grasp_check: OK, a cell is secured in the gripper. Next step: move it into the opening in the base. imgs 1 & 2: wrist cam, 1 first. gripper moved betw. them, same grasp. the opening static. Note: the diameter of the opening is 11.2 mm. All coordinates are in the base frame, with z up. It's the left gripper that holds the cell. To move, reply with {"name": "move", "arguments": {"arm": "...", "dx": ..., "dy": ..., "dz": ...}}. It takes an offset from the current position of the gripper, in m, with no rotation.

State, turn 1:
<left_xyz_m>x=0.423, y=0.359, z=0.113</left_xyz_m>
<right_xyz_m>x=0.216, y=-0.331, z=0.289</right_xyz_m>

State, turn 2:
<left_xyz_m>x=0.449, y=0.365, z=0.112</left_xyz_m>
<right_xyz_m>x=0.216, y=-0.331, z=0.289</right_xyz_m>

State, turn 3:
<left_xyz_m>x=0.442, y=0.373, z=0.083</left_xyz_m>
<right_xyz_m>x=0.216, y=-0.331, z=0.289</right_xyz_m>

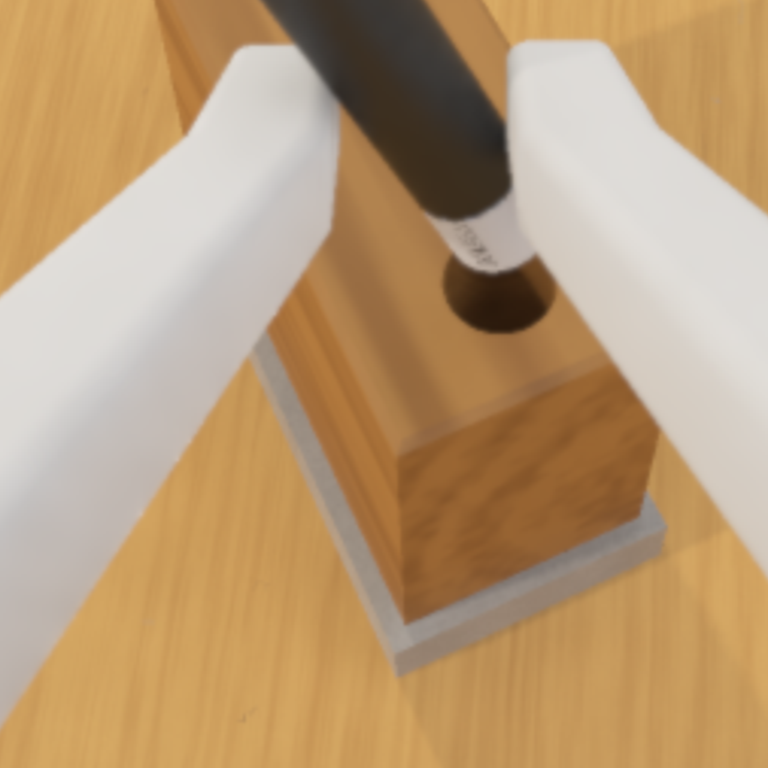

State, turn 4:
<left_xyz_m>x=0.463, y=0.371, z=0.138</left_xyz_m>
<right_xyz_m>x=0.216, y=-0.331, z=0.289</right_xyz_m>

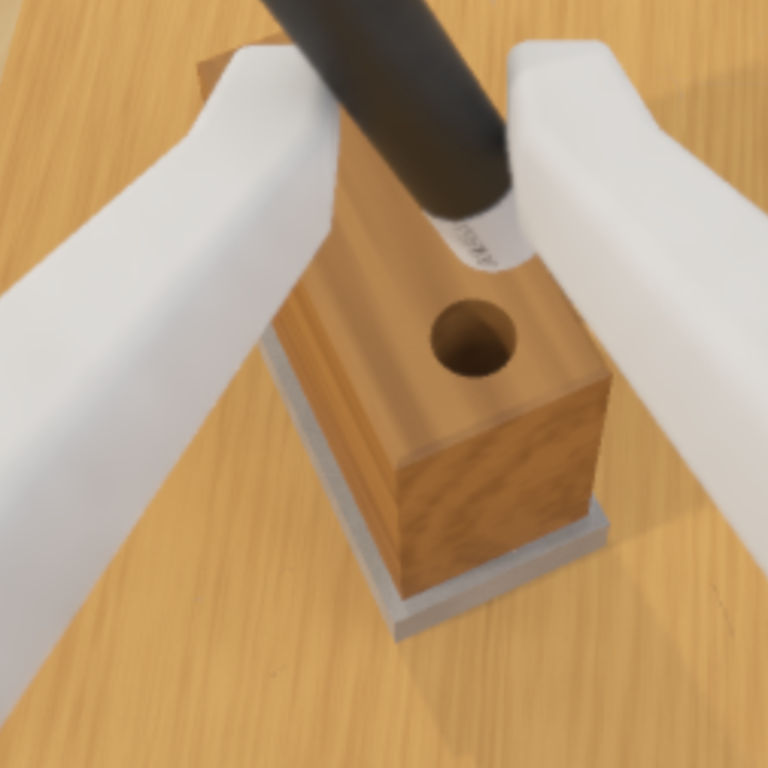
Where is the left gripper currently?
x=0.463, y=0.371, z=0.138

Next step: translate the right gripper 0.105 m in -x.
{"name": "move", "arguments": {"arm": "right", "dx": -0.105, "dy": 0.000, "dz": 0.000}}
